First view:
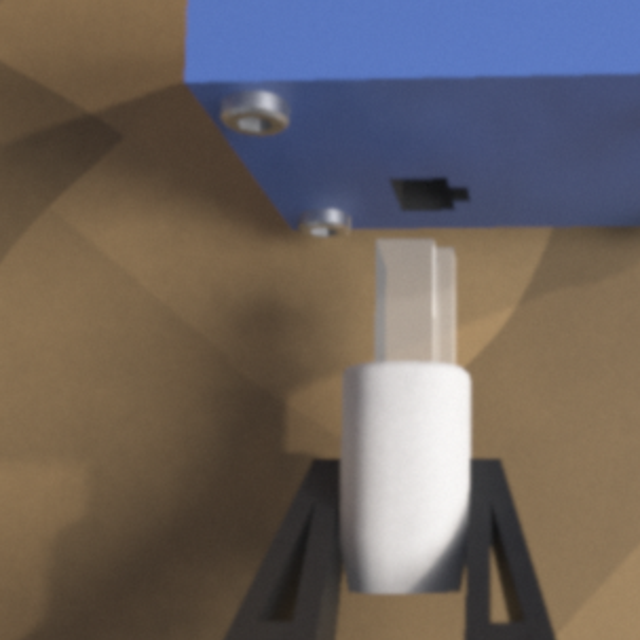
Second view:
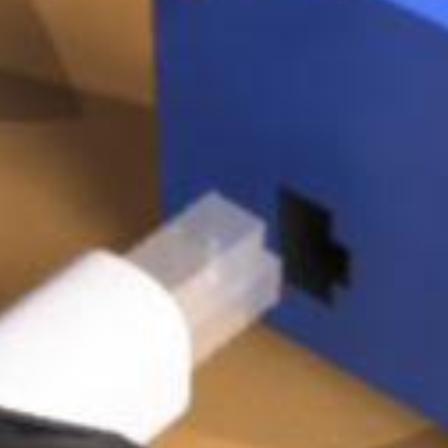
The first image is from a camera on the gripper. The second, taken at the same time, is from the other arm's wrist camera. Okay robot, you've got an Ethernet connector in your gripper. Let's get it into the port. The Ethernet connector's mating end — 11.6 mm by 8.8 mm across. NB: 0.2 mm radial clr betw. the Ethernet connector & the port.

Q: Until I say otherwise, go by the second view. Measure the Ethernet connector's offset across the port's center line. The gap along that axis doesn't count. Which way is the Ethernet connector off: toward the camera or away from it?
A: Toward the camera, 2.4 mm.

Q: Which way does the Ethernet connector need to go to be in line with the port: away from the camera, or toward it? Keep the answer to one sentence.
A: It needs to go away from the camera.

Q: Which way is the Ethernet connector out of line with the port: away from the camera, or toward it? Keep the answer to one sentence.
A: It is out of line toward the camera.

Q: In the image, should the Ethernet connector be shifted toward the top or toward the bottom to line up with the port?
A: Toward the bottom
